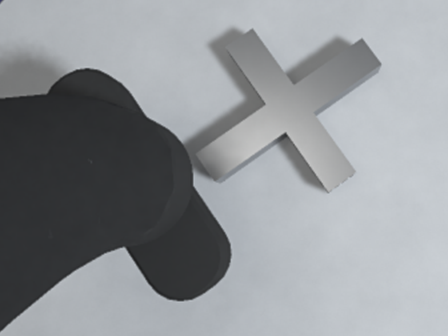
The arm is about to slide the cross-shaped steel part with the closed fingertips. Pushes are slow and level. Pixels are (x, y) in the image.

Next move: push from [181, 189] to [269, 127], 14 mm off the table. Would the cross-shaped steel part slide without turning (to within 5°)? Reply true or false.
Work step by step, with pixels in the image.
In the image, it goes mostly right.
The center of mass is at [290, 111].
The push's line passes through the center of mass.
Pushing right, through the center of mass, slides it with almost no turn.
Answer: true
